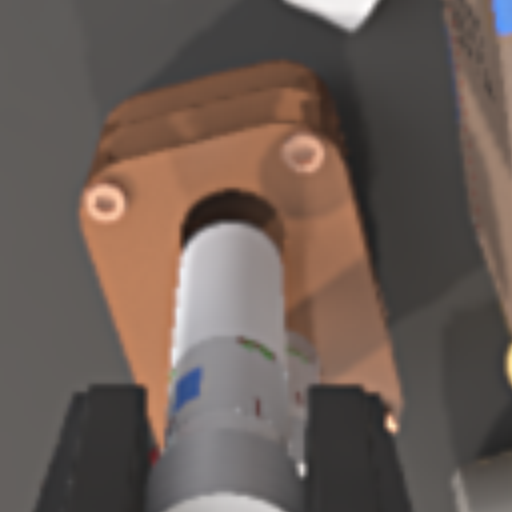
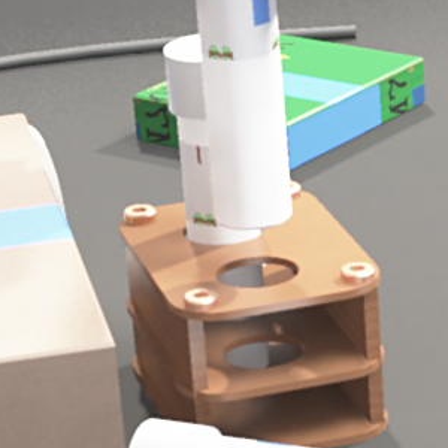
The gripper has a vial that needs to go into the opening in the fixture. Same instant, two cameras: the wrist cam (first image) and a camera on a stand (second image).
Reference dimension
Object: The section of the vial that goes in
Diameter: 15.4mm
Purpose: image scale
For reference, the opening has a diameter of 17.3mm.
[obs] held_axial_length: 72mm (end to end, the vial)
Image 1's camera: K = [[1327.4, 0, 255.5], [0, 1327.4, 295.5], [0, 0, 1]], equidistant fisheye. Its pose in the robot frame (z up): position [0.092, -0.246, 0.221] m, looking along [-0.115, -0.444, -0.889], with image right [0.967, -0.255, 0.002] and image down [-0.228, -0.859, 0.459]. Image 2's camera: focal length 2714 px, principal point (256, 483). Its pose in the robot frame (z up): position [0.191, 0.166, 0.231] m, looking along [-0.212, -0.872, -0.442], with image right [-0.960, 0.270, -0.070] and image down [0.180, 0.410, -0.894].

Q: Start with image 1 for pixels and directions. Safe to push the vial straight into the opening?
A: Yes. It's lined up and straight, so push it straight in.
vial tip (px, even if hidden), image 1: (231, 266)
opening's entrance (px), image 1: (232, 237)
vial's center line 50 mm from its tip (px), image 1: (227, 449)
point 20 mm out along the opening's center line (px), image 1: (230, 293)
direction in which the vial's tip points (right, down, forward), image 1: [-0.01, -0.46, 0.89]
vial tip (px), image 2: (253, 218)
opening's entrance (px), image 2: (257, 272)
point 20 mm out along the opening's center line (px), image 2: (250, 179)
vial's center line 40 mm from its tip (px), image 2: (237, 25)
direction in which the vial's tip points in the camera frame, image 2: [0.07, 0.90, 0.44]
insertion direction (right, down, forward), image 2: [0.07, 0.89, 0.44]
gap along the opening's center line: 11.8 mm
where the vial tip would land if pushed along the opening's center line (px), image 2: (257, 272)
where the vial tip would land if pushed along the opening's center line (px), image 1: (232, 234)
